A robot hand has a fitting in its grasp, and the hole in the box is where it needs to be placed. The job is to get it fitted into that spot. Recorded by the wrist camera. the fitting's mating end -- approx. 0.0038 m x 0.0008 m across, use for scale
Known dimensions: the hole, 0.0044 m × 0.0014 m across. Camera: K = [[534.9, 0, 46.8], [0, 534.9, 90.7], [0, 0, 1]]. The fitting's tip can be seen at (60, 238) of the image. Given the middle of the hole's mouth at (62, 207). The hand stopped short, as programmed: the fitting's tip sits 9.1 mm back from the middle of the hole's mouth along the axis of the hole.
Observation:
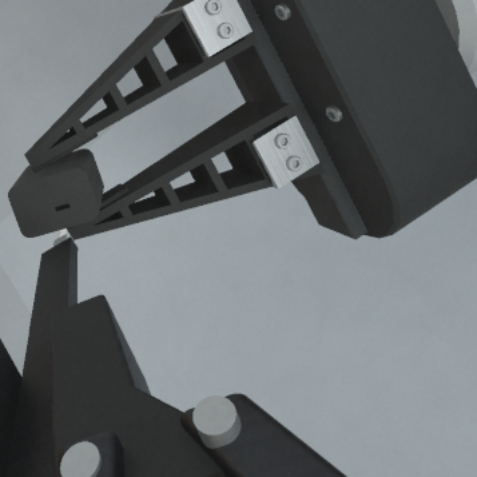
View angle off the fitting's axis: 22.7 degrees
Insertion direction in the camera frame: [0.16, -0.13, 0.98]
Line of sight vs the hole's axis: 21.3 degrees
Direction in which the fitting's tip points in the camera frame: [0.06, -0.13, 0.99]
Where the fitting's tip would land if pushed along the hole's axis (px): (65, 225)
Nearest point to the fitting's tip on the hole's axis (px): (57, 219)
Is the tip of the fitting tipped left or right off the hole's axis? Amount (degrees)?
Left, 5.5 degrees
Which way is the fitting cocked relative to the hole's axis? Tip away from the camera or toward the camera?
Away
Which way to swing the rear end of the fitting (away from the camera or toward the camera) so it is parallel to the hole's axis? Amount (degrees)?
Away, 2.4 degrees
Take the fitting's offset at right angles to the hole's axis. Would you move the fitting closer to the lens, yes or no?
Yes
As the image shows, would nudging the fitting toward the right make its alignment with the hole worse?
Yes
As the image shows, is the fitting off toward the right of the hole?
Yes
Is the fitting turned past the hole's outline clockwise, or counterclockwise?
counterclockwise
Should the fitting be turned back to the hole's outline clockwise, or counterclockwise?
clockwise
